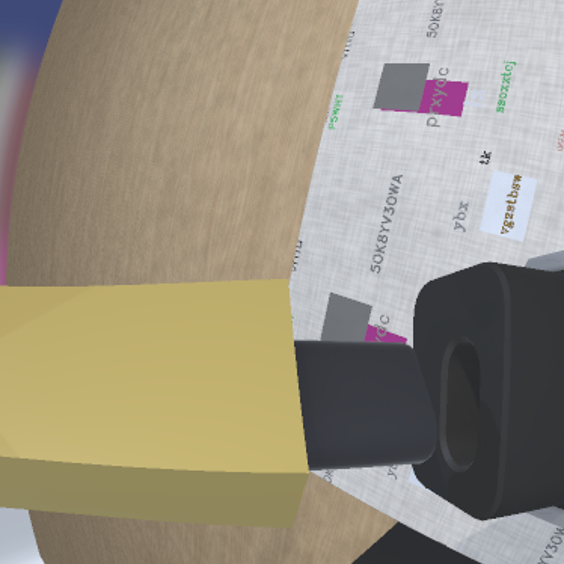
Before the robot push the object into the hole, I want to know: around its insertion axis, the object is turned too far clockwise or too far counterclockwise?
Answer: Too far counterclockwise

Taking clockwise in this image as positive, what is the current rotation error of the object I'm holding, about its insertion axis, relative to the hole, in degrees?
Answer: -40°

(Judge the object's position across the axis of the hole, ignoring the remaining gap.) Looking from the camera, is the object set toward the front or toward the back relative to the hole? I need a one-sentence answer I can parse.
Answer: It is set toward the front.

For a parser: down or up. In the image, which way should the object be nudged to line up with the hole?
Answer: down
